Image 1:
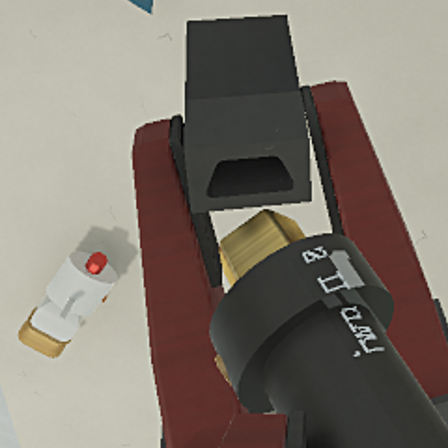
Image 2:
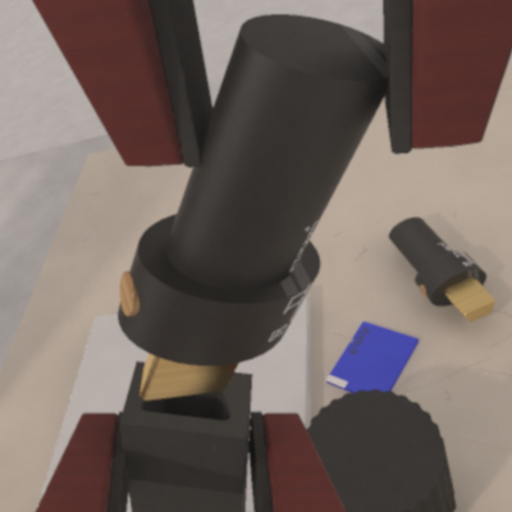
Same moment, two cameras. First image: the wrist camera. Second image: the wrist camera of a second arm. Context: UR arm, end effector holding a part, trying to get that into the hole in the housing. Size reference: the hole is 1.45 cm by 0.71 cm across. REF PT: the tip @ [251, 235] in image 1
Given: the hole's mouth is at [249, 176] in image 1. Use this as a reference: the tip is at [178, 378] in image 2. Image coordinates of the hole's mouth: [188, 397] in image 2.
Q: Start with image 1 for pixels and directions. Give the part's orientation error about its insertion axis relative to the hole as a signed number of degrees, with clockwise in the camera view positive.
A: -27°
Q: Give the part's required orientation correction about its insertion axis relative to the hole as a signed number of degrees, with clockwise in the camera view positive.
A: 27°
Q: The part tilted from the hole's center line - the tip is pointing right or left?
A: Left
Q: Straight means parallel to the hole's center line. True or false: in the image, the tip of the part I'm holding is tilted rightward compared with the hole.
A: False
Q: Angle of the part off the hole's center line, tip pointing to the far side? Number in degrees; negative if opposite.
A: -1
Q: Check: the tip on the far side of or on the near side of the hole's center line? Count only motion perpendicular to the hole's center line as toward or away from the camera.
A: Far side
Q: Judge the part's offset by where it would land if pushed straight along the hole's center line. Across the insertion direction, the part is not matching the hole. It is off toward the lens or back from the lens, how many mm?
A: Back from the lens, 4.3 mm.
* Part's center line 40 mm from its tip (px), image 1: [357, 416]
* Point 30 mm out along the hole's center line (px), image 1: [259, 298]
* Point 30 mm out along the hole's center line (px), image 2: [183, 259]
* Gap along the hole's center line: 10.1 mm
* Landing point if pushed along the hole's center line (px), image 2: [180, 419]
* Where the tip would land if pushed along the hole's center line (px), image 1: [248, 198]
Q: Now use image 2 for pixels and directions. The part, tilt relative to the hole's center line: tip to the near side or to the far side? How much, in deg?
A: Far side, 4°
